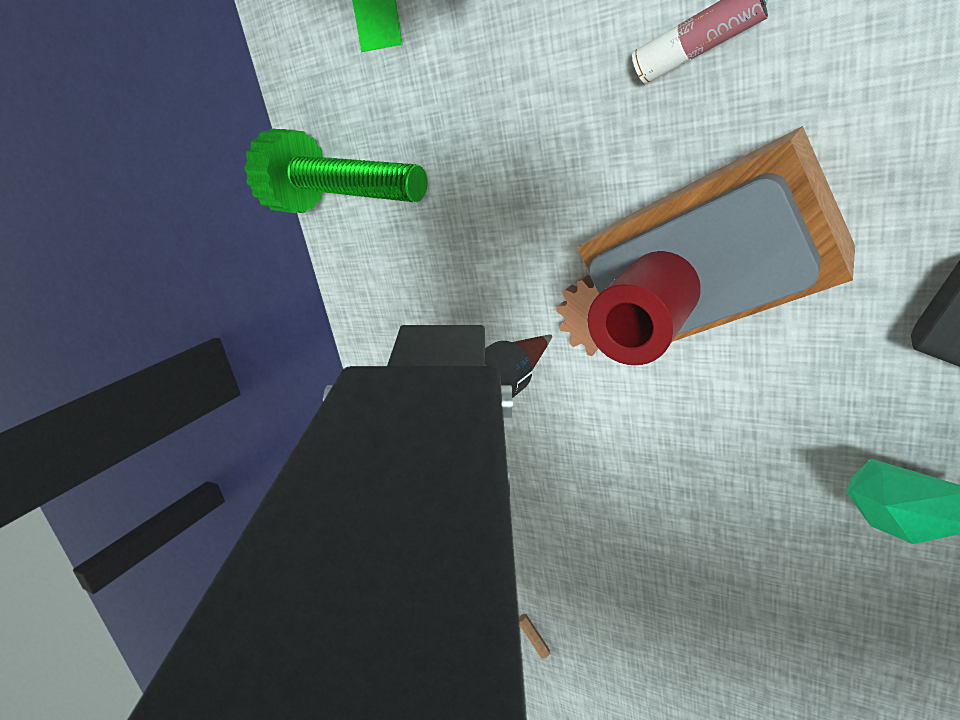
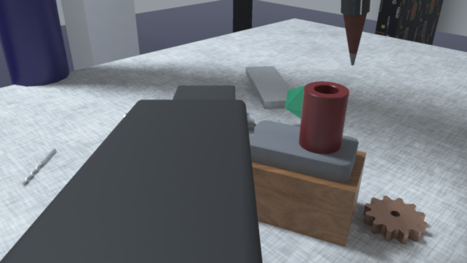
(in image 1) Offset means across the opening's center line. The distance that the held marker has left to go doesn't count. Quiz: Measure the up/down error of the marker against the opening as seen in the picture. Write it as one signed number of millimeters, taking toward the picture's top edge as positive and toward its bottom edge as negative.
+0.7 mm

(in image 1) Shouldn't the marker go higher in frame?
No

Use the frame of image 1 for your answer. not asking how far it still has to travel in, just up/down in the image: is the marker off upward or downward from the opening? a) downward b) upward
b

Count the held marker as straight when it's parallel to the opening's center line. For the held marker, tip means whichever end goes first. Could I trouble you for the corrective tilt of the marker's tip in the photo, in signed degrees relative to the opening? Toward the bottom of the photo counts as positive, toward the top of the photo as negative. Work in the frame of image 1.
-7.0°

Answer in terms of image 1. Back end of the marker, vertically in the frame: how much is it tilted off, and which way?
7.0°, up

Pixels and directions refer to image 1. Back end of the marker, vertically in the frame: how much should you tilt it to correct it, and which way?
7.0°, down

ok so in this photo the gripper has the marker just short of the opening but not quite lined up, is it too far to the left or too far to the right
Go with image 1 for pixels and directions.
too far to the left
